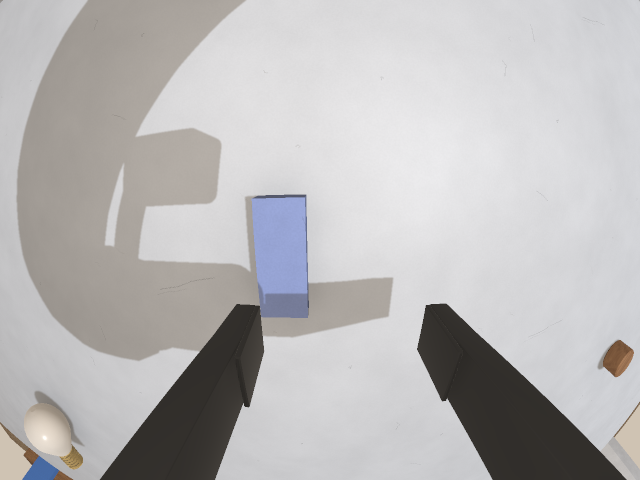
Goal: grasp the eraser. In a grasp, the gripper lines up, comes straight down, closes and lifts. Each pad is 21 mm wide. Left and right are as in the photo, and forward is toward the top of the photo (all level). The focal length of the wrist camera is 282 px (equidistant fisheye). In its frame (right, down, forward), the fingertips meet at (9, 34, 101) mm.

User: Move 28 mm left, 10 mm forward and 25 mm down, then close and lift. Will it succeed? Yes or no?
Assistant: Yes

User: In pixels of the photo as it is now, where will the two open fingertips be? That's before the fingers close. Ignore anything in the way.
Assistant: (210, 277) and (344, 280)
